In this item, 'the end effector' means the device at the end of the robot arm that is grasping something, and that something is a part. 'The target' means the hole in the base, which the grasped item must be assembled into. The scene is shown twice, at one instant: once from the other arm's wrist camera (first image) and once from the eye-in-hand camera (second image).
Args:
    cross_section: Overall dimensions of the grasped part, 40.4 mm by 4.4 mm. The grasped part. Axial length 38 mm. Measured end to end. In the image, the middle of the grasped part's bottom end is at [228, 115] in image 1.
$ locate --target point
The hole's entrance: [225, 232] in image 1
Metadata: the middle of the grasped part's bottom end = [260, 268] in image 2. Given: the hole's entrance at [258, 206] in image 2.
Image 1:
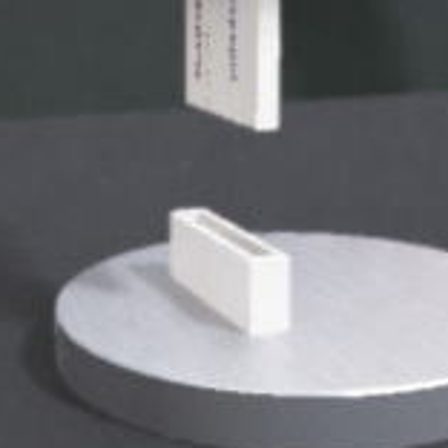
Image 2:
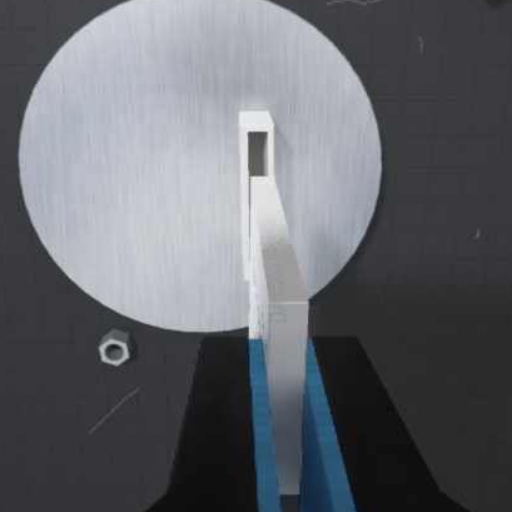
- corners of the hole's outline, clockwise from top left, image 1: [179, 212], [200, 210], [277, 254], [254, 257]

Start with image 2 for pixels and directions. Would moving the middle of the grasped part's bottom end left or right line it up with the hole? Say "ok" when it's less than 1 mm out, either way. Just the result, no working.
right

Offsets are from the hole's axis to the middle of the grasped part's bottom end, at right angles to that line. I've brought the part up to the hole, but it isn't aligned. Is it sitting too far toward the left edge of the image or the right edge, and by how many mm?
The left edge, 2 mm
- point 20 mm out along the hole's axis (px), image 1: [225, 144]

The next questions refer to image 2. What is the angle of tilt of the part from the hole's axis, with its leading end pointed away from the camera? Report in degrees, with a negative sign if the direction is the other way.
0

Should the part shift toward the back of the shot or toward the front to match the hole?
Toward the front

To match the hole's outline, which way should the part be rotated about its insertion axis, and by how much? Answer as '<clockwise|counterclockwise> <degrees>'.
counterclockwise 2
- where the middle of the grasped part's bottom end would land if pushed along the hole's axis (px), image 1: [229, 230]
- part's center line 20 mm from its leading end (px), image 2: [269, 340]
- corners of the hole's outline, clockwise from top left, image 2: [247, 131], [268, 131], [269, 275], [250, 276]
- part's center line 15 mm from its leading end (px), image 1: [228, 47]
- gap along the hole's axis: 26 mm
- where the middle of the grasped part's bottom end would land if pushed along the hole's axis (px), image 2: [252, 211]
